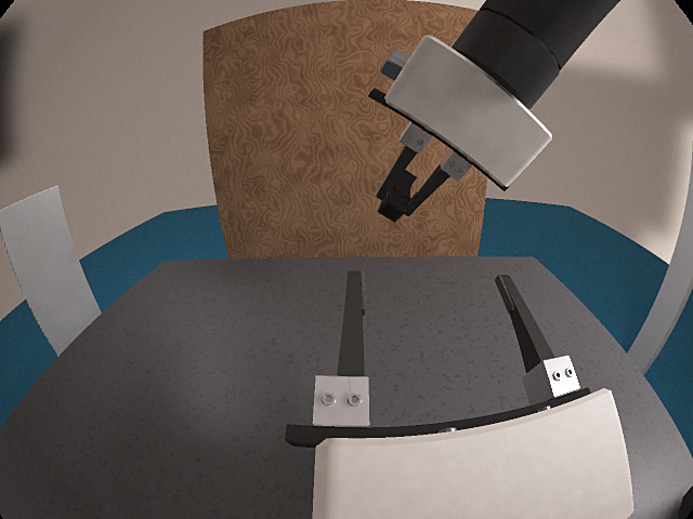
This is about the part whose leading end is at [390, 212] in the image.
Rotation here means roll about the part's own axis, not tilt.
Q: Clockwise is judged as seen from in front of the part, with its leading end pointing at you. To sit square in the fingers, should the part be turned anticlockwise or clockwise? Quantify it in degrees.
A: 0 deg
